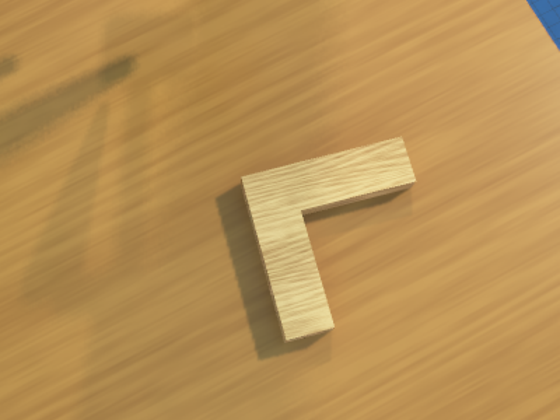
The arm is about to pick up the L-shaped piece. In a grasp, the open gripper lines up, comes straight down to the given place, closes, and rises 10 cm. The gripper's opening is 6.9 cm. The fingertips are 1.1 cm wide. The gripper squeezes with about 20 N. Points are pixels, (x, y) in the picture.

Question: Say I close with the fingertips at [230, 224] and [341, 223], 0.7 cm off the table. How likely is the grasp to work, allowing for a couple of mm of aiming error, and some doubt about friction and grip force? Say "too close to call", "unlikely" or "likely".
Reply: likely
